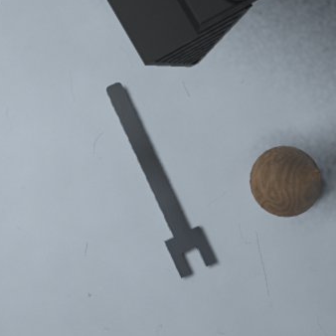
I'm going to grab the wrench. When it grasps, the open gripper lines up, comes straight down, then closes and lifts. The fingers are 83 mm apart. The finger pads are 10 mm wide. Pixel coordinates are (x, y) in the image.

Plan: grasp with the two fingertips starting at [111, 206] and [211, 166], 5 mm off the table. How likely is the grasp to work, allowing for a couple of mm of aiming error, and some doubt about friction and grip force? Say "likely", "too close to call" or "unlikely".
too close to call
